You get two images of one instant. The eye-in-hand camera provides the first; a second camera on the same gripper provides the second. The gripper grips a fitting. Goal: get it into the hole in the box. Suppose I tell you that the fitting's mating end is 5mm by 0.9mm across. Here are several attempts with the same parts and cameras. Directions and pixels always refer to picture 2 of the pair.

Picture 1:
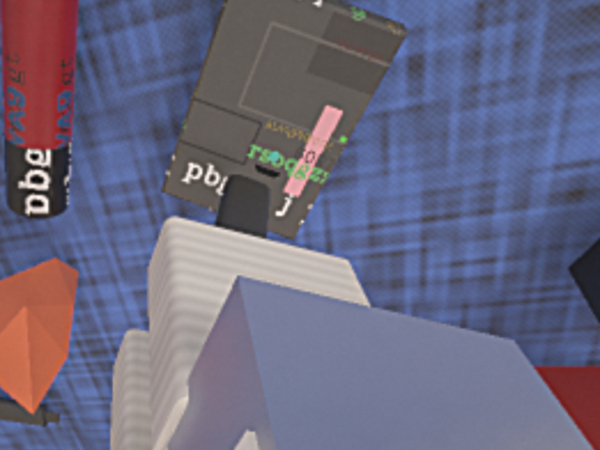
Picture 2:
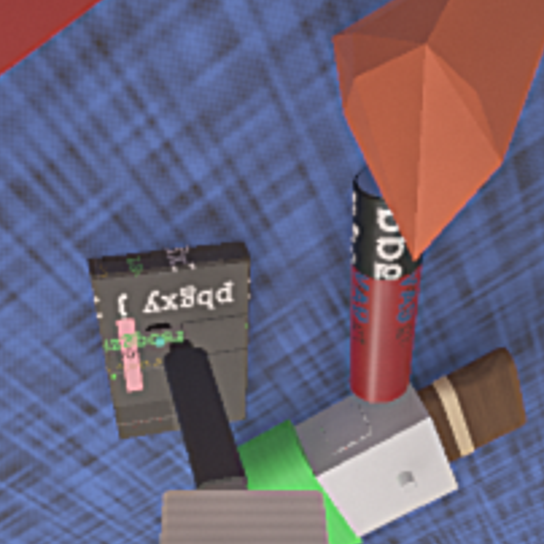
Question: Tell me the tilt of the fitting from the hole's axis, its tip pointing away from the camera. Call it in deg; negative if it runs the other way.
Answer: -3
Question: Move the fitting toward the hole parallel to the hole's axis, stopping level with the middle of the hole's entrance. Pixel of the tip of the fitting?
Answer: (174, 323)

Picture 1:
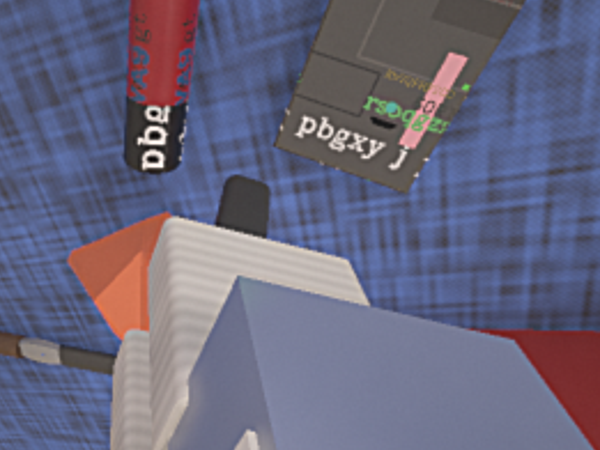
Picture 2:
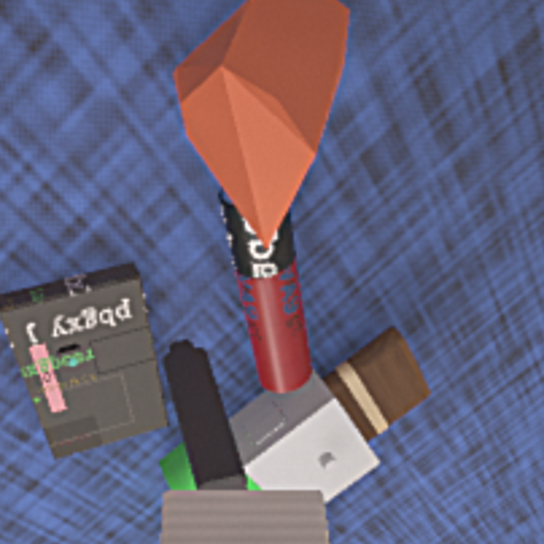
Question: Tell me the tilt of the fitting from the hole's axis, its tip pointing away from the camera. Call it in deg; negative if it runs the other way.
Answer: -6
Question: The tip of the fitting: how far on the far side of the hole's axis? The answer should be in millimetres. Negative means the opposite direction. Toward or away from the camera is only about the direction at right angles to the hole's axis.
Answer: -5.3
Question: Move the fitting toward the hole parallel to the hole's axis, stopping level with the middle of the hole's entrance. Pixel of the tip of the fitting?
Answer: (148, 287)

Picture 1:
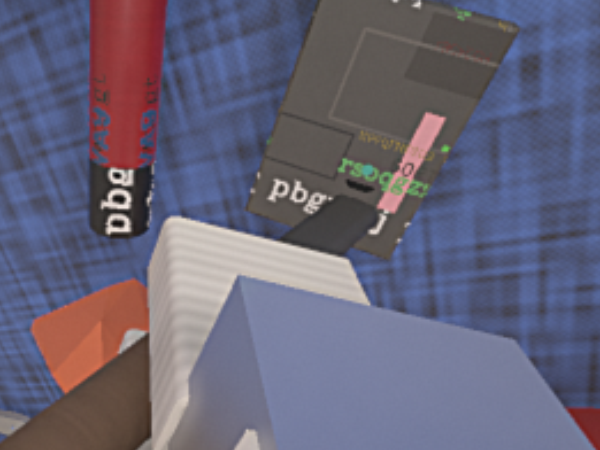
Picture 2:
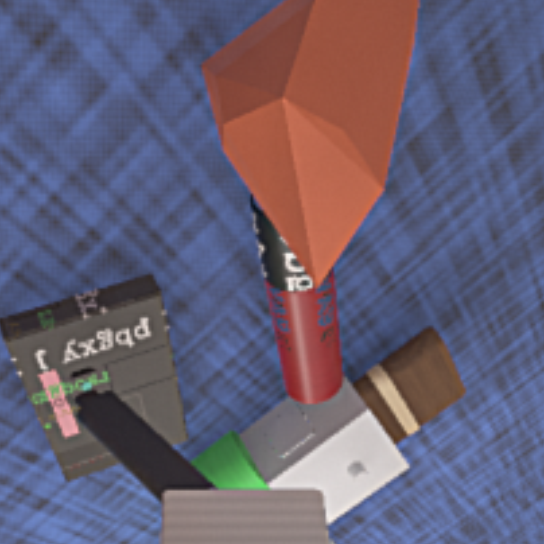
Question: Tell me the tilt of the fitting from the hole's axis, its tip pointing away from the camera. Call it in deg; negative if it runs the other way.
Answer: 1
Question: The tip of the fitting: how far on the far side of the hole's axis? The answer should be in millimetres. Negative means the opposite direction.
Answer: -0.4
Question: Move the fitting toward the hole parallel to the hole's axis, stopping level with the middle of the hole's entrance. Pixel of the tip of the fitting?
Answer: (74, 373)
